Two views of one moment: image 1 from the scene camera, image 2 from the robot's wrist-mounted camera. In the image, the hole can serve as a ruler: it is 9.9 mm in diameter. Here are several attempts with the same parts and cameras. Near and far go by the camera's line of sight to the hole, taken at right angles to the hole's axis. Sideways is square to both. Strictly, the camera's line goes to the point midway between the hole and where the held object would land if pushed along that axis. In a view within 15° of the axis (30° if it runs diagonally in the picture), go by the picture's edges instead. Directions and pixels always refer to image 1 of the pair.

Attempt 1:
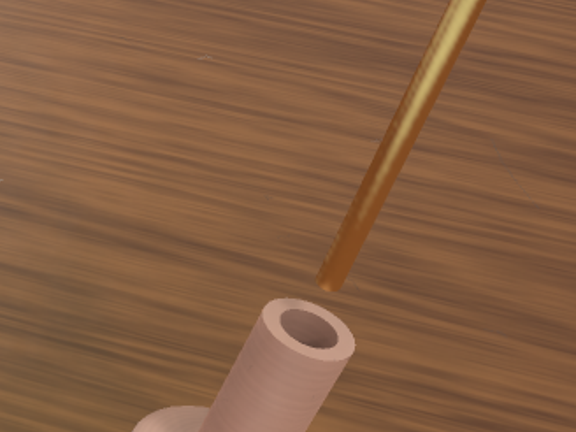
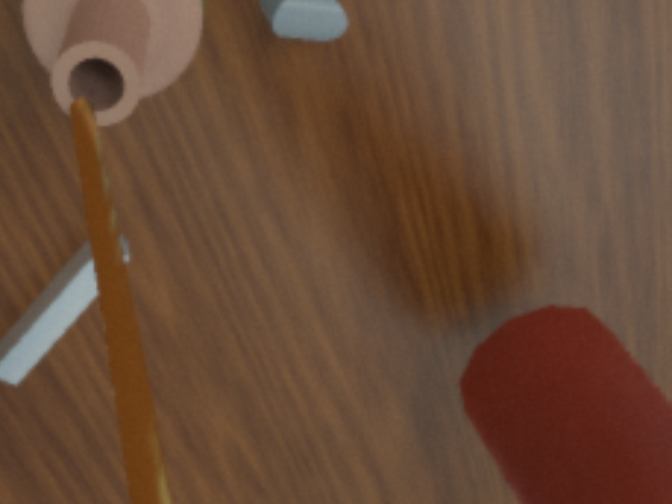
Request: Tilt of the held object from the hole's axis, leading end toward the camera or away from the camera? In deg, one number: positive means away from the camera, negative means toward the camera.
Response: 10
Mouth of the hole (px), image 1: [308, 328]
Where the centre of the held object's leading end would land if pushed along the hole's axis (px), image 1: [306, 320]

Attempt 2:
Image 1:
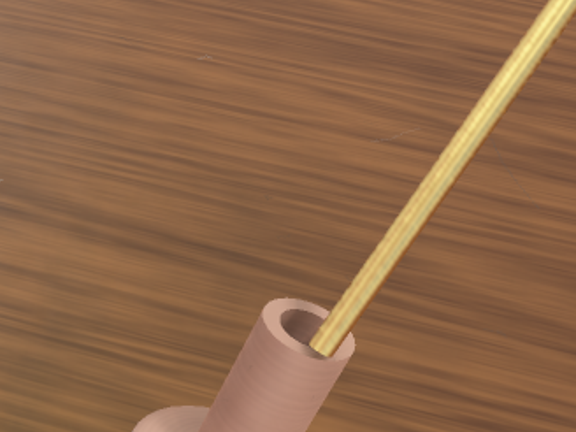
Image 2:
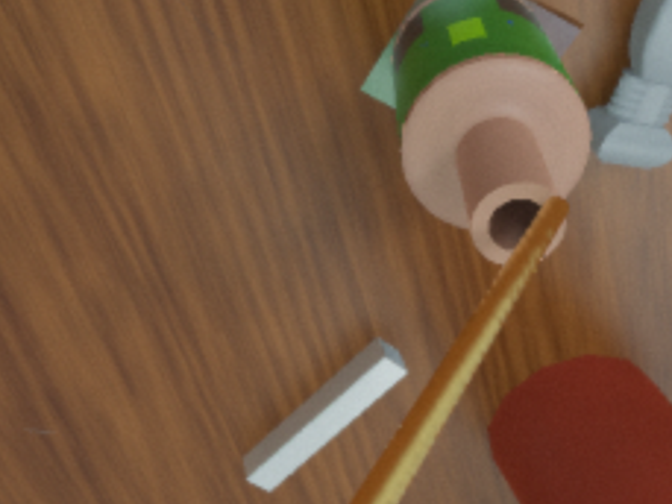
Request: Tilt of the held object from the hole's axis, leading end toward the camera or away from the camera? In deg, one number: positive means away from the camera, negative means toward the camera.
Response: -21
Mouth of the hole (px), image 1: [308, 328]
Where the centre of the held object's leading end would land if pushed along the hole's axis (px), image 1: [317, 355]
